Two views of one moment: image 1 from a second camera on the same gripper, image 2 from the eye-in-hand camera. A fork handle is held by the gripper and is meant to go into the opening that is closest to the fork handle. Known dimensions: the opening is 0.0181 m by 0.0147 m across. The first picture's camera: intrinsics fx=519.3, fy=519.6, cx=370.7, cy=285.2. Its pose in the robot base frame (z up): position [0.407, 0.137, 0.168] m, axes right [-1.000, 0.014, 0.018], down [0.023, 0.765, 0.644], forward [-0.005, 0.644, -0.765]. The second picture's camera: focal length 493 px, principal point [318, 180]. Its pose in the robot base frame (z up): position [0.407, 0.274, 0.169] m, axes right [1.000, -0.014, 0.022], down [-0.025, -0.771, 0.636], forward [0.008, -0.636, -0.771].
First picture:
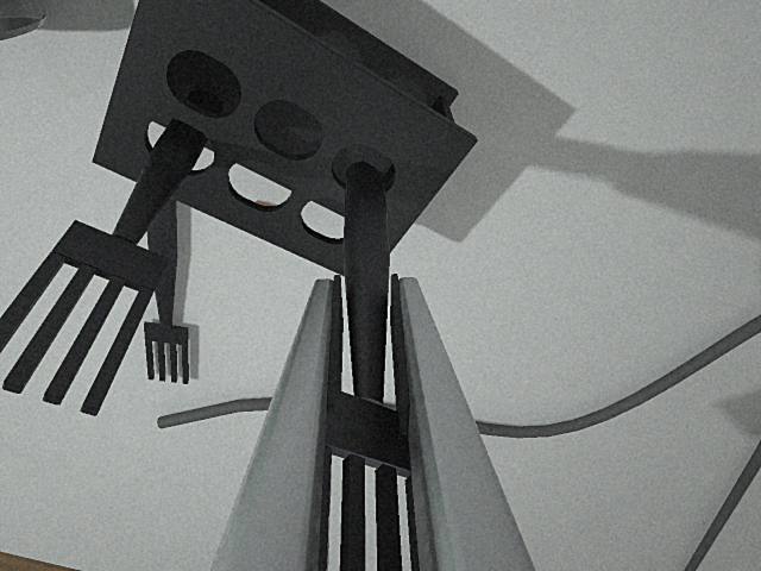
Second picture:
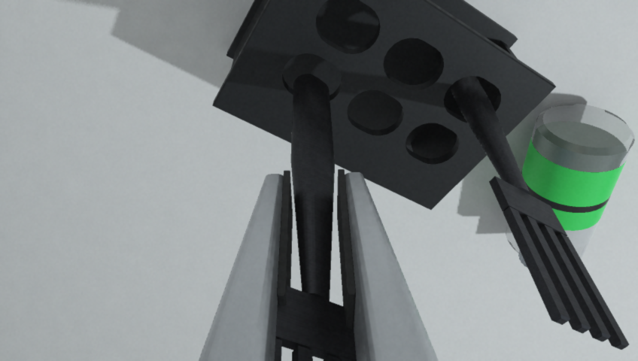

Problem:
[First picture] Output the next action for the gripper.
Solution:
It's lined up and straight, so push it straight in.
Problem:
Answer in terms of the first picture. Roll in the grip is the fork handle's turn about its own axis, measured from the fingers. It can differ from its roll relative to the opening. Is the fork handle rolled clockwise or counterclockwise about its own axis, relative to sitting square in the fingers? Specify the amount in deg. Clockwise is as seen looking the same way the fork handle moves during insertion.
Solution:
31.9° clockwise
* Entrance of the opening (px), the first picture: [363, 172]
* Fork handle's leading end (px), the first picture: [365, 170]
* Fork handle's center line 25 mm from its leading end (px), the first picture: [365, 220]
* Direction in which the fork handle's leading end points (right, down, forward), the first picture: [-0.02, -0.65, 0.76]
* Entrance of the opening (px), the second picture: [312, 79]
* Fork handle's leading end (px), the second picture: [311, 81]
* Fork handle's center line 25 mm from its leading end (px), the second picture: [312, 128]
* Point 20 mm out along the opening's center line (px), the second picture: [313, 116]
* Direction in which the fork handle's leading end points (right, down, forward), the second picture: [-0.02, -0.63, 0.78]
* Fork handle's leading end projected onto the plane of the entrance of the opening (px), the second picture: [311, 81]
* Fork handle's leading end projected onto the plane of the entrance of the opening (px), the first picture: [365, 169]
